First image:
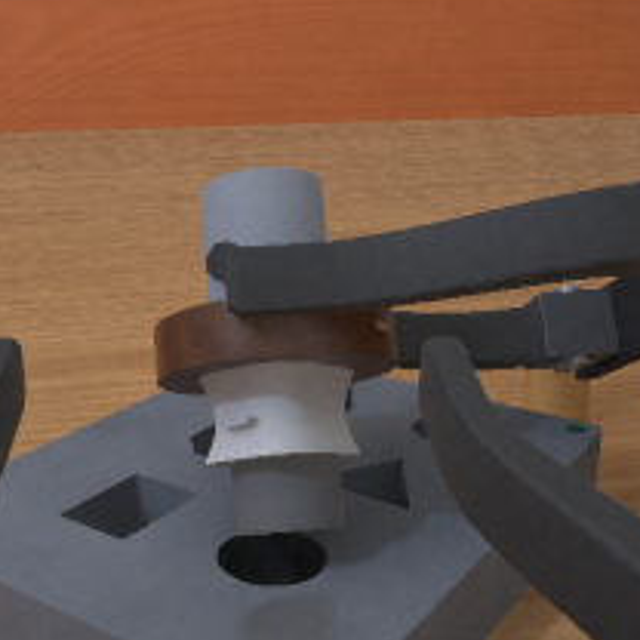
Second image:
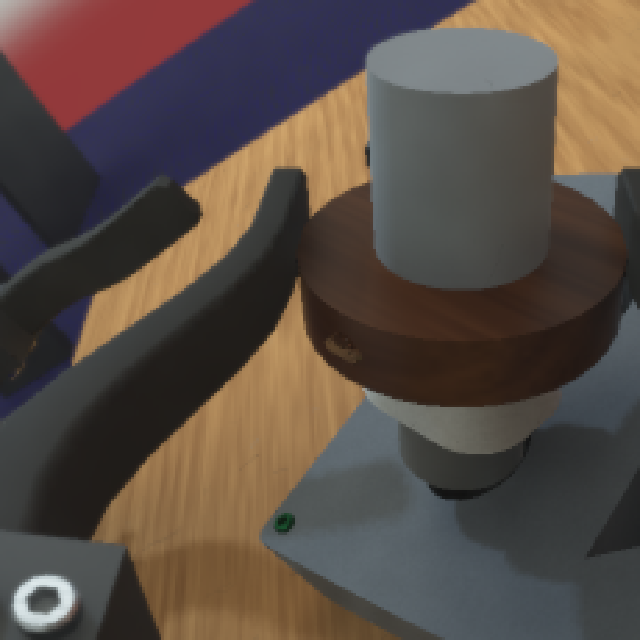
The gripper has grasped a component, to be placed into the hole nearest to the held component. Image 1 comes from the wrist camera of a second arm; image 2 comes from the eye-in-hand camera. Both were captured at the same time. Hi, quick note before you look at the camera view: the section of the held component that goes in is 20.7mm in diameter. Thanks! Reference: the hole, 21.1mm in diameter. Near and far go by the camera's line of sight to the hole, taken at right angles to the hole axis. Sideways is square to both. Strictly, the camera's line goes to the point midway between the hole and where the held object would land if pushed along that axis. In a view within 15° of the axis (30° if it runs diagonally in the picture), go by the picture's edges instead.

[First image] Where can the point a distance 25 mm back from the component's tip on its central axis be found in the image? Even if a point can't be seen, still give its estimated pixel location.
(279, 400)
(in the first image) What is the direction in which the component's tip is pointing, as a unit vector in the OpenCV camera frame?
[0.08, 0.97, -0.22]
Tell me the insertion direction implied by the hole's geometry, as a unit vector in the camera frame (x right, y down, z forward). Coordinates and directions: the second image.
[0.50, 0.75, 0.42]
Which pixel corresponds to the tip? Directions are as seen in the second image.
(461, 448)
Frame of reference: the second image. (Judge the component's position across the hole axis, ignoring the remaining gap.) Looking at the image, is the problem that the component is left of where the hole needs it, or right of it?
It's left of it.
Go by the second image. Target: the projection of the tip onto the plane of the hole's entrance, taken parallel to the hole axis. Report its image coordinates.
(477, 465)
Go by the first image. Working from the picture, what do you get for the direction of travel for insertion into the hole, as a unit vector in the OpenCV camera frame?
[0.00, 0.95, 0.30]
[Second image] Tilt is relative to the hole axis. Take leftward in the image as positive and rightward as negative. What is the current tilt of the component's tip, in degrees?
28°
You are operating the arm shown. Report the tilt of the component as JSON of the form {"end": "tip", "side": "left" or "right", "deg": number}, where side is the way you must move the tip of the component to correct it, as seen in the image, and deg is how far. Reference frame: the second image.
{"end": "tip", "side": "right", "deg": 28}
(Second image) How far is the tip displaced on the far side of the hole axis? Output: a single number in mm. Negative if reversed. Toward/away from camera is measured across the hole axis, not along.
-3.1
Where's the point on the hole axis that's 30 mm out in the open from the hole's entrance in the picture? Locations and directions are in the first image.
(273, 408)
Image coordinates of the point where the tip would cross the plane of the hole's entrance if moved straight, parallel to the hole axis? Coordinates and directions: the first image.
(290, 556)
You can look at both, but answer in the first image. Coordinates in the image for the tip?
(290, 532)
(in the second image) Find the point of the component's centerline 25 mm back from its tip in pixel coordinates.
(461, 328)
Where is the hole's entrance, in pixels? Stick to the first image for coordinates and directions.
(271, 556)
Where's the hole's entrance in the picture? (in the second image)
(477, 450)
